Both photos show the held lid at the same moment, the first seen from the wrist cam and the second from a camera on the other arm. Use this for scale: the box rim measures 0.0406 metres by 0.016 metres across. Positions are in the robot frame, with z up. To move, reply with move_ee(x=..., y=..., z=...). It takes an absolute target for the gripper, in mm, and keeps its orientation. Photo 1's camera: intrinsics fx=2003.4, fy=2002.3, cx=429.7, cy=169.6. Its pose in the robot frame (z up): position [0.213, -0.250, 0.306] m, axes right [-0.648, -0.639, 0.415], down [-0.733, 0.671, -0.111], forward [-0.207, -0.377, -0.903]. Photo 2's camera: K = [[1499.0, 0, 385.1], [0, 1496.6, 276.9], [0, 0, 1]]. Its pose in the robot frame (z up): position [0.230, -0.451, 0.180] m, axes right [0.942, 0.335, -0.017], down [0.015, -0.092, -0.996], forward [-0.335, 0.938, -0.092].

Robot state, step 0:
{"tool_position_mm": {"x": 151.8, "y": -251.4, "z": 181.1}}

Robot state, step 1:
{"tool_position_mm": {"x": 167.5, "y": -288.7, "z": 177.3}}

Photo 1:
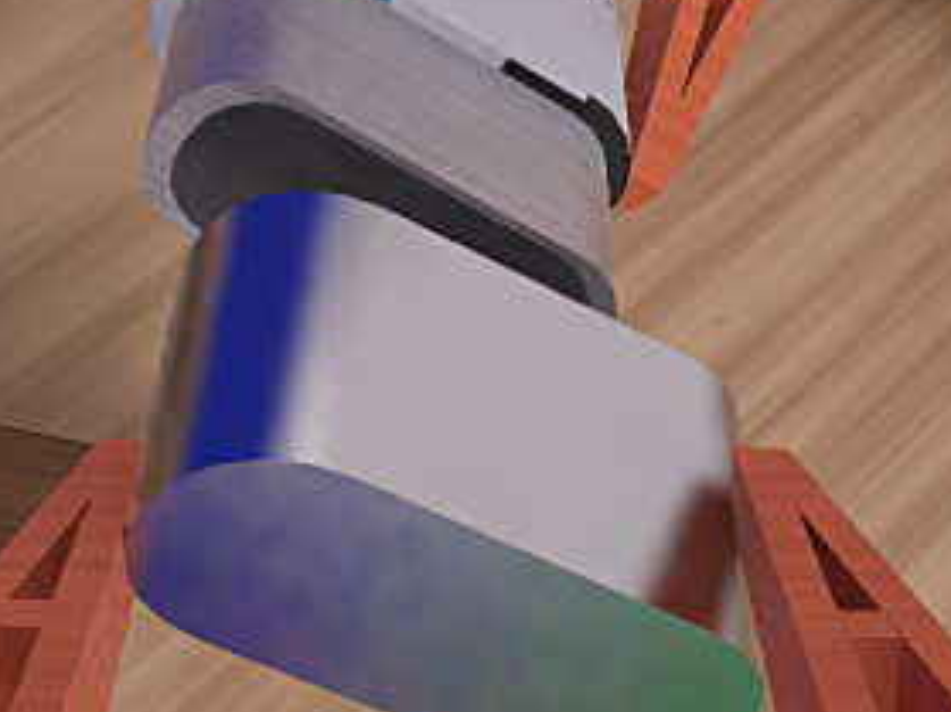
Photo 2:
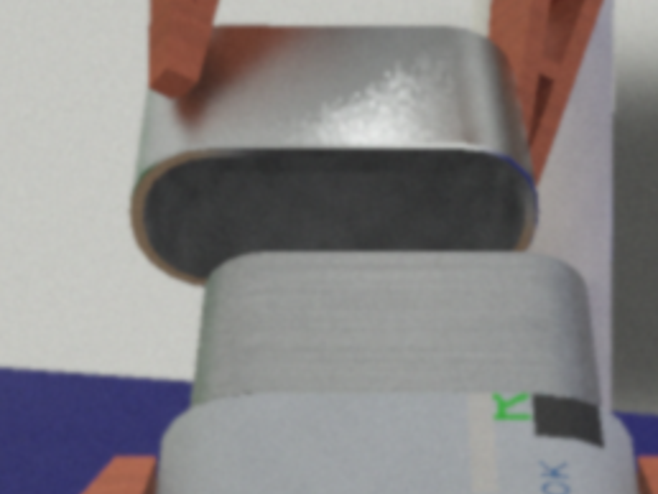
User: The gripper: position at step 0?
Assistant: {"x": 151.8, "y": -251.4, "z": 181.1}
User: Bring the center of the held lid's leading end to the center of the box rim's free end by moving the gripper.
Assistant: move_ee(x=176.0, y=-293.3, z=168.6)
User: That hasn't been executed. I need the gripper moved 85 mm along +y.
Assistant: move_ee(x=167.5, y=-203.7, z=177.3)
